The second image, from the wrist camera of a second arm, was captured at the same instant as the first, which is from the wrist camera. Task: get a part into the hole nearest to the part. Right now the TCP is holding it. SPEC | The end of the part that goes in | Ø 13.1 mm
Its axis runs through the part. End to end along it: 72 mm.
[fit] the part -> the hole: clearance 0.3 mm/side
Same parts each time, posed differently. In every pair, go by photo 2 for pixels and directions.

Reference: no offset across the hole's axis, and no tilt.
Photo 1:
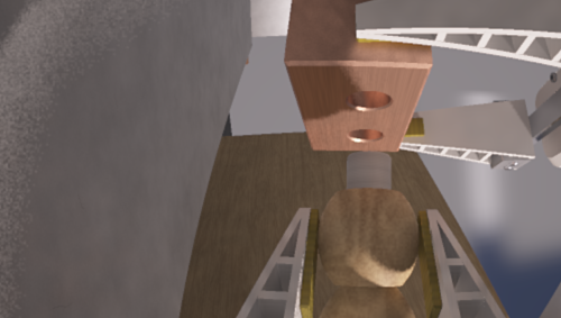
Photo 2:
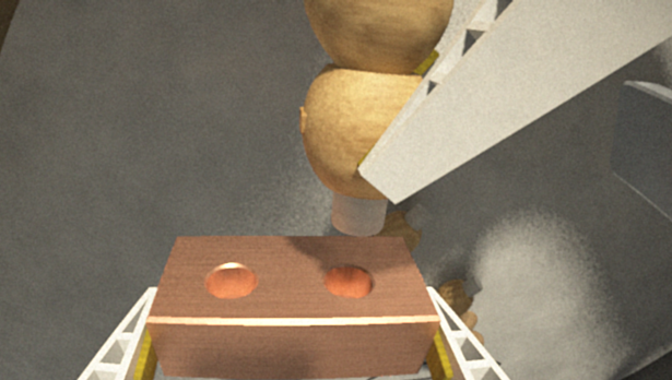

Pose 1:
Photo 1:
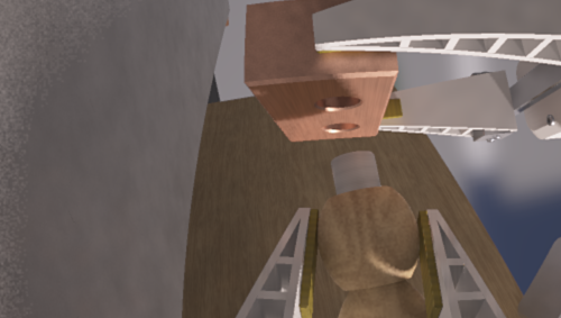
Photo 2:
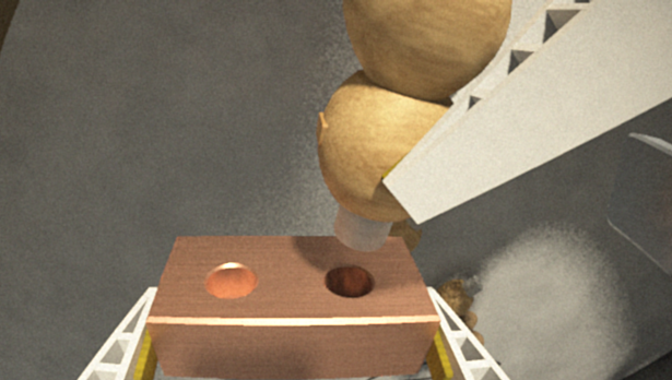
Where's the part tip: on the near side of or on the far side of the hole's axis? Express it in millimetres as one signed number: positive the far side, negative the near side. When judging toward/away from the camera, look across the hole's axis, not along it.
-3.0

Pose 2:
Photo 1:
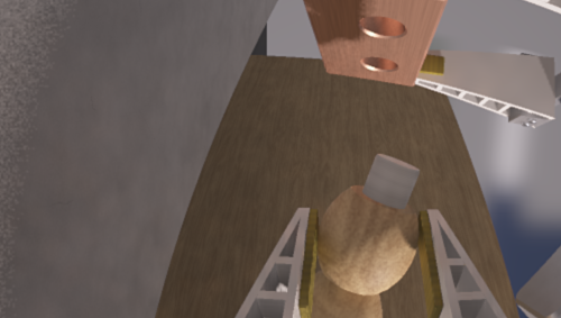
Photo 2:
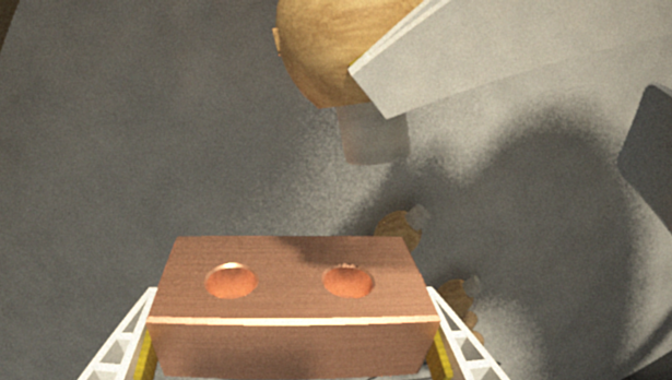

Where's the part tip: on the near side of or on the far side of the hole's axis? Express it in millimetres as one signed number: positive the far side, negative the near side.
-10.4
